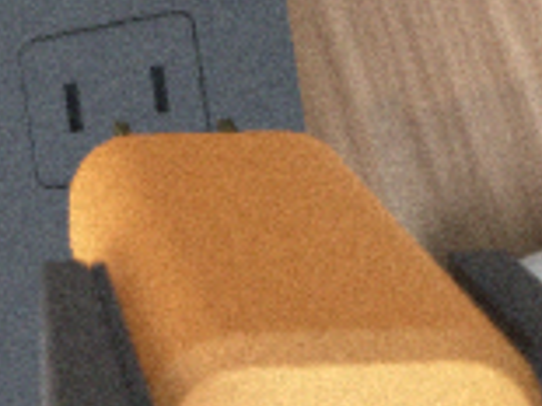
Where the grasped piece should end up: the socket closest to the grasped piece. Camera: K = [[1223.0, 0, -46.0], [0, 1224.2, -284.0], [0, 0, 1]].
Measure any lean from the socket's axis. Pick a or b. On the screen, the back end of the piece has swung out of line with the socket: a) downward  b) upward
a
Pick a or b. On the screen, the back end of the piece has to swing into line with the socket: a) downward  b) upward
b
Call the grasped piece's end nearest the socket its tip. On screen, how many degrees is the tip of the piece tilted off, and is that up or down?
4.6°, up
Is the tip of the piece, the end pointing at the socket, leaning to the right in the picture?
Yes
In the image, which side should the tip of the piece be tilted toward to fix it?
Left
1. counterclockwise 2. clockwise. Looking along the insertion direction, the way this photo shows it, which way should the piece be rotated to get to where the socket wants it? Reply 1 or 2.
1
